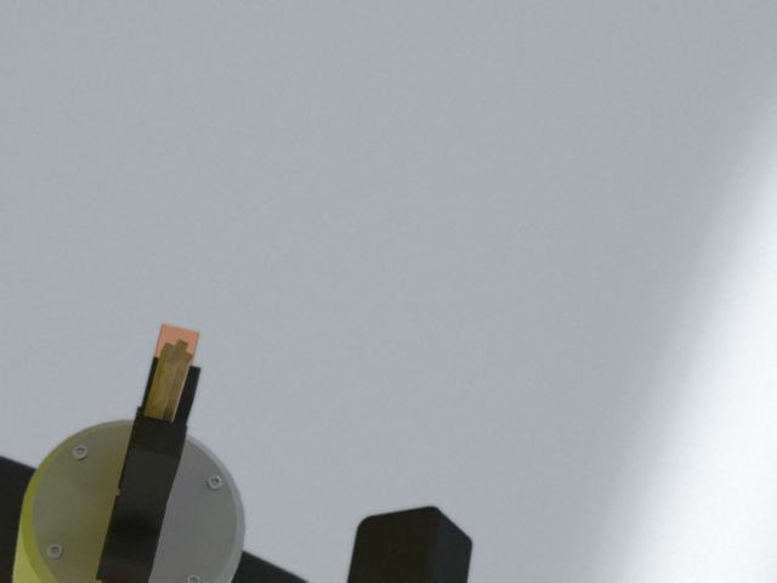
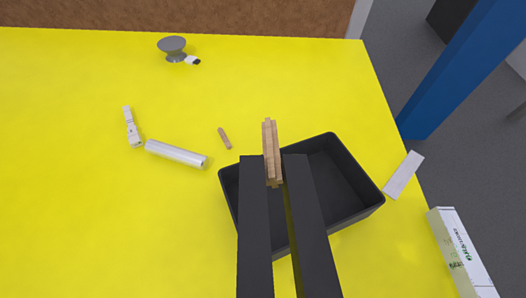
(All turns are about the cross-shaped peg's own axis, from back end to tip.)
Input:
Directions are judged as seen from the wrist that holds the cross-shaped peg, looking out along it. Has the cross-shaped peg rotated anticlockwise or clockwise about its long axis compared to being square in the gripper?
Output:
Anticlockwise

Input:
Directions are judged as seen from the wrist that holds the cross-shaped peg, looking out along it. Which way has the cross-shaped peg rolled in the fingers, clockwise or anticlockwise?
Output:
Anticlockwise
